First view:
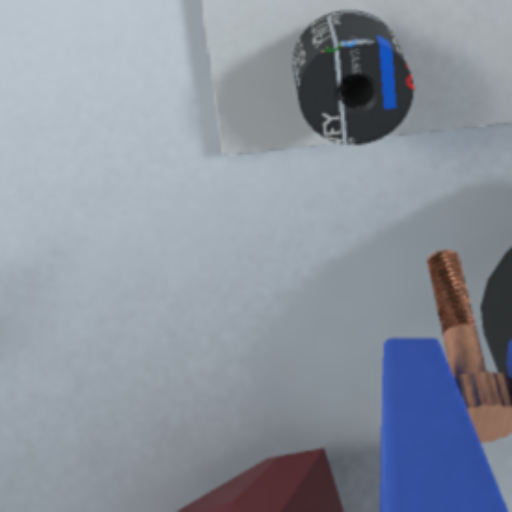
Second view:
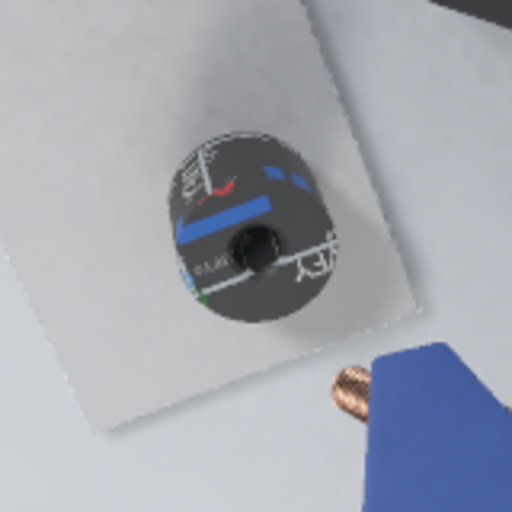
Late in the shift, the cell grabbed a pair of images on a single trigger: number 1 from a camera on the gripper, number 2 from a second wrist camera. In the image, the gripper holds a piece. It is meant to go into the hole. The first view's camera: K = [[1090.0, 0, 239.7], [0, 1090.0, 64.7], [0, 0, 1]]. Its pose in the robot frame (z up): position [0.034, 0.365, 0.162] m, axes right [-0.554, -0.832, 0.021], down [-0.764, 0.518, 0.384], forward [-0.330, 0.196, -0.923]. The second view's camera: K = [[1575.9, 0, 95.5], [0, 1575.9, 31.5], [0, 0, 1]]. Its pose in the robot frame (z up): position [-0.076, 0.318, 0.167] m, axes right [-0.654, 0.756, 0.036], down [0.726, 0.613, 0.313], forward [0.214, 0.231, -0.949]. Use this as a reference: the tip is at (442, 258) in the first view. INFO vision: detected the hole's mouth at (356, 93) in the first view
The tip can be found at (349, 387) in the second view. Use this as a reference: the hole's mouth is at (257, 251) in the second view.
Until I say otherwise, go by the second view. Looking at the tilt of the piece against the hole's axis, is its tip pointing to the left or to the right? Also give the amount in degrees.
Unclear from this view: somewhere between 42 degrees left and 14 degrees left. I'd look again from closer, or from another side.
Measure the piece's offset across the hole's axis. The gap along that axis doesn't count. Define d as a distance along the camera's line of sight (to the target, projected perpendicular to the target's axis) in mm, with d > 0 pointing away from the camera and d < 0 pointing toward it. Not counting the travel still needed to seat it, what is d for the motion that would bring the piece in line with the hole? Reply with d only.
5.6
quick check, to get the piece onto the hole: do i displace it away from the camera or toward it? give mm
away from the camera, 5.6 mm
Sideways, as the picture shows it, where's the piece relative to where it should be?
Too far right
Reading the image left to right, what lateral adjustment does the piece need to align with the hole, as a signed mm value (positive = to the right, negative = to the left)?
-4.3 mm
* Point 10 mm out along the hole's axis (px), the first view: (364, 122)
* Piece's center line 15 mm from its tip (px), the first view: (469, 374)
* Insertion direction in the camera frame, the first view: [-0.02, -0.38, 0.92]
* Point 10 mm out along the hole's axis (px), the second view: (270, 294)
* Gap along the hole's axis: 39.4 mm
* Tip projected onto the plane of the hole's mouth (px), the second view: (280, 194)
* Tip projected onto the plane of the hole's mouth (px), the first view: (393, 116)
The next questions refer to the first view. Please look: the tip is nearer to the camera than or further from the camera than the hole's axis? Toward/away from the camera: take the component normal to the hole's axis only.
Further
